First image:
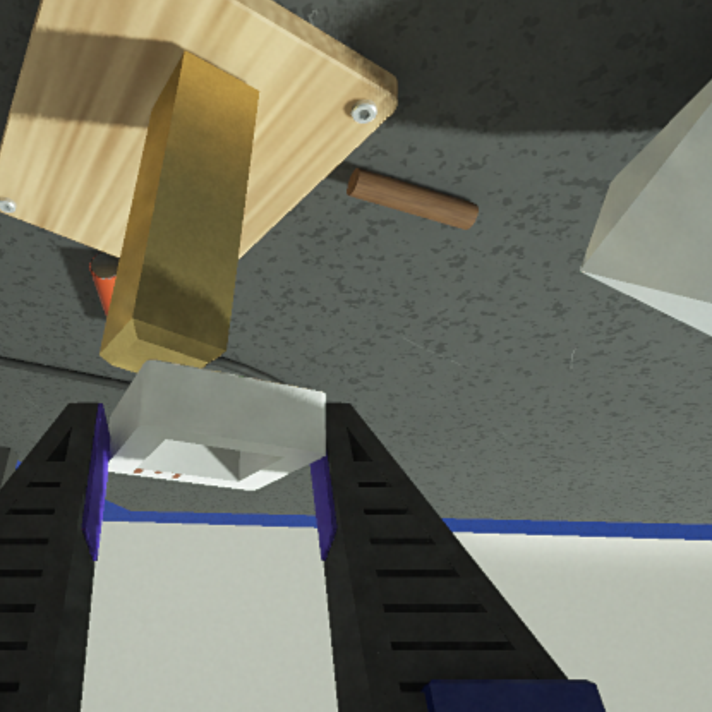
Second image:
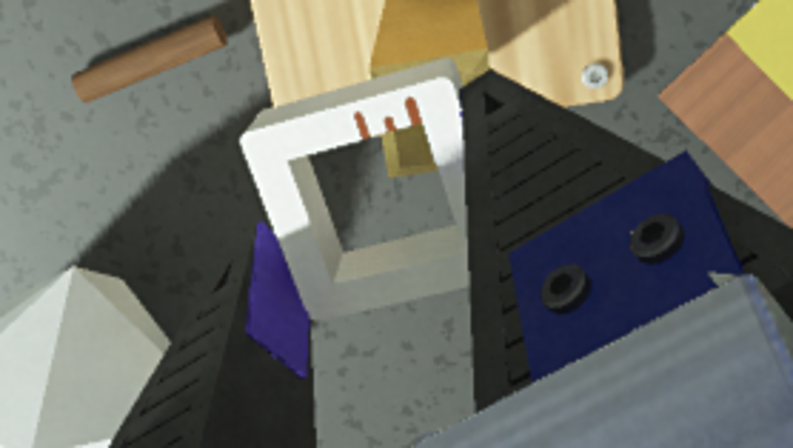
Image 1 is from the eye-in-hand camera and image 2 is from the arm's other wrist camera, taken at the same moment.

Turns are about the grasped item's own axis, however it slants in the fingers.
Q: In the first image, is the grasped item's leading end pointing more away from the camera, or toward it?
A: away
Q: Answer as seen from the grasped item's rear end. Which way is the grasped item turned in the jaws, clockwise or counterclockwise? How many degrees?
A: clockwise, 19 degrees
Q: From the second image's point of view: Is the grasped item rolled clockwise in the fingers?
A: yes
